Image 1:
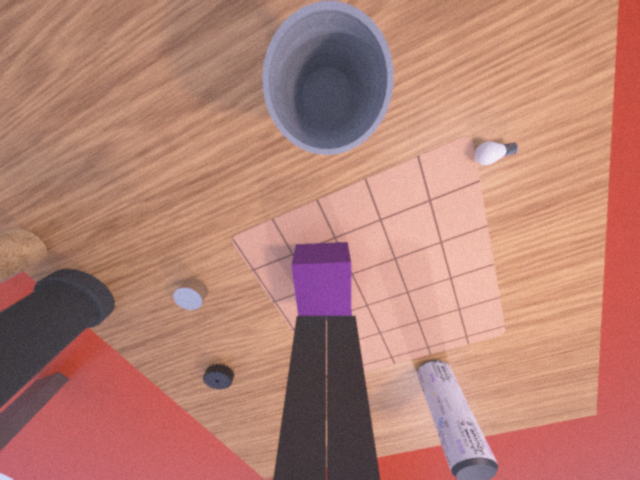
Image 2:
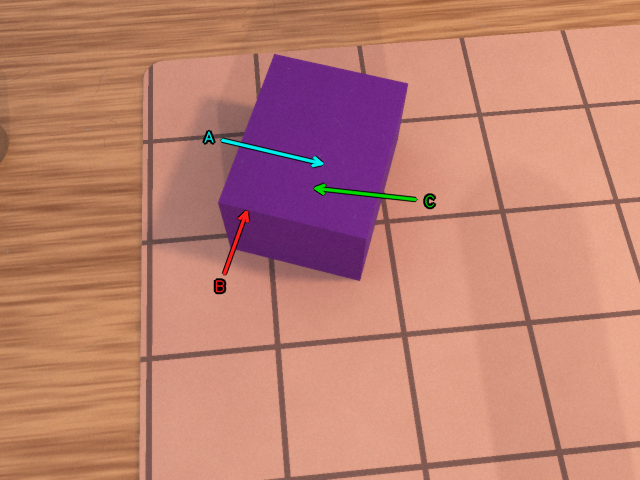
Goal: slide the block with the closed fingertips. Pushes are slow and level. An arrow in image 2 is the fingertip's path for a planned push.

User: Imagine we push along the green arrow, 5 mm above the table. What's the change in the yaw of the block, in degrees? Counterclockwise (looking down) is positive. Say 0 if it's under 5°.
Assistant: 0
